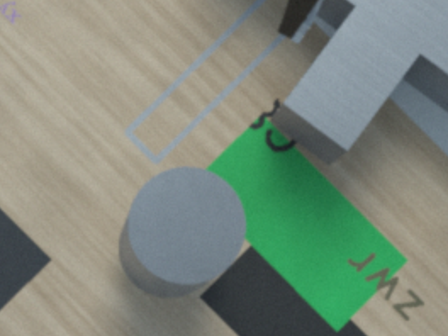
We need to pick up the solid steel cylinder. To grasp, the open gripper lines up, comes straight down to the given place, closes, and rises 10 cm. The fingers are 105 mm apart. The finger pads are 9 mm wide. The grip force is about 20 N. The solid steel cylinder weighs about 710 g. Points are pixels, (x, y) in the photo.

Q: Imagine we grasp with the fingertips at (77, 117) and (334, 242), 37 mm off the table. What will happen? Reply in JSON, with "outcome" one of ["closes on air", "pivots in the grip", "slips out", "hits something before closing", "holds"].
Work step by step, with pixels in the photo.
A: Way in: clear.
The fingers overlap it by 35 mm from their tips.
They meet a corner or a slope.
That's too steep for friction to hold.
Answer: {"outcome": "slips out"}
